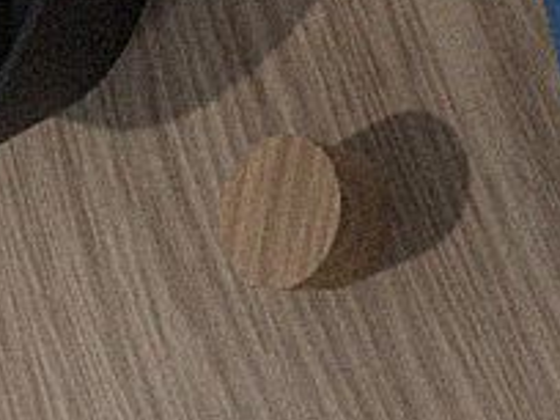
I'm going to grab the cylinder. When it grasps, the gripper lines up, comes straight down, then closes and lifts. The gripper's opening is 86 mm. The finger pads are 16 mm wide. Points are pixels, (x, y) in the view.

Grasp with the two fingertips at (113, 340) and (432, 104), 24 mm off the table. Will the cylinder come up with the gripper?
No
